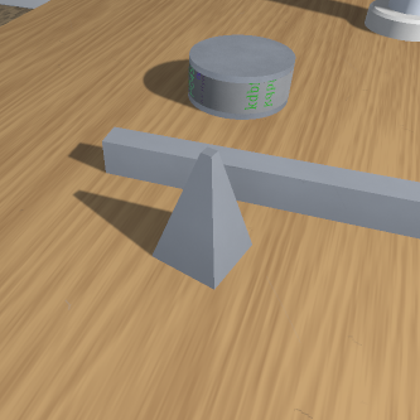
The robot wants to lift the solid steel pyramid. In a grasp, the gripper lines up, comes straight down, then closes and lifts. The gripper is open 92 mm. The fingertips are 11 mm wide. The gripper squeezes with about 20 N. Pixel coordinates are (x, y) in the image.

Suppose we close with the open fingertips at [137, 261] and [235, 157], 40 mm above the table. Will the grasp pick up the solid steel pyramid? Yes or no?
Yes
